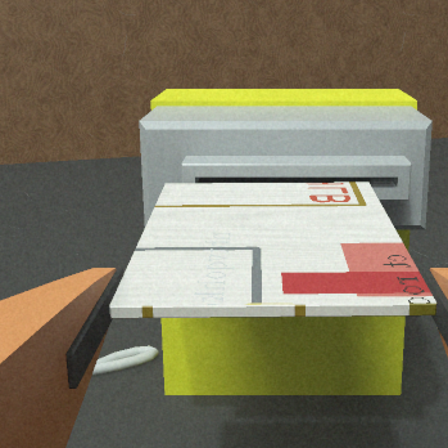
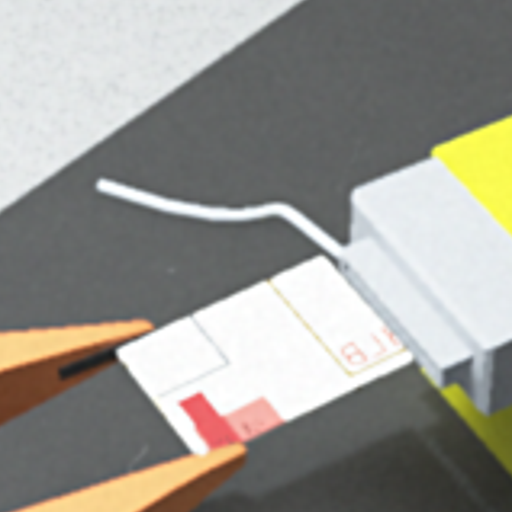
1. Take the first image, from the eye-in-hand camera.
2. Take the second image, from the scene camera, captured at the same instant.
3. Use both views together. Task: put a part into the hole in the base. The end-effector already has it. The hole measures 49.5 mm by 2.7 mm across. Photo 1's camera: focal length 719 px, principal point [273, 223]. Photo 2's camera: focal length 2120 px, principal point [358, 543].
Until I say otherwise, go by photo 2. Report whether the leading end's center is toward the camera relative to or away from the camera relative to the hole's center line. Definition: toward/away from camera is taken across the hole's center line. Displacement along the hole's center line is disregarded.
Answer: away
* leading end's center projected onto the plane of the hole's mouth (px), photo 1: [267, 183]
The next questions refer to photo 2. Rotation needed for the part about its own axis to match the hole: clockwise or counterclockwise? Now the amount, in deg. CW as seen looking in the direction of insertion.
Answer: 0.0°
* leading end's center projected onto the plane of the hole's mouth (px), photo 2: [376, 304]
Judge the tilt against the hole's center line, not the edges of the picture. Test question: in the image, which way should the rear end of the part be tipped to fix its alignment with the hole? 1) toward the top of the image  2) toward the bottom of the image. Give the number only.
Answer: 1
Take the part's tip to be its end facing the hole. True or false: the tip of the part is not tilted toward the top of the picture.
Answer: False
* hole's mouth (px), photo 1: [296, 182]
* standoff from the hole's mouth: 3.1 mm
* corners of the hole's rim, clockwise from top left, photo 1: [194, 177], [397, 177], [397, 188], [195, 188]
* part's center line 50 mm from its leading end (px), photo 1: [271, 263]
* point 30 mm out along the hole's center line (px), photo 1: [300, 216]
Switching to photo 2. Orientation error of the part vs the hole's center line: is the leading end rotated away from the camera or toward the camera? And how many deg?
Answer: toward, 0.7°
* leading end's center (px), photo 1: [267, 186]
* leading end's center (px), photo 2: [367, 308]
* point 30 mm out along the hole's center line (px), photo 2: [299, 357]
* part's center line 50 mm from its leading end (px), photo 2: [218, 378]
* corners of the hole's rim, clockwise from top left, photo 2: [345, 264], [435, 369], [435, 375], [344, 270]
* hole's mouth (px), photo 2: [389, 318]
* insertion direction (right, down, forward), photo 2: [0.85, -0.40, 0.33]
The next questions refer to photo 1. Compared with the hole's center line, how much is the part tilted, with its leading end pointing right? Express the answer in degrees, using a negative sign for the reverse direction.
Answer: -1.2
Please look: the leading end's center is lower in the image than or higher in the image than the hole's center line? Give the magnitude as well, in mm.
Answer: lower, 0.3 mm
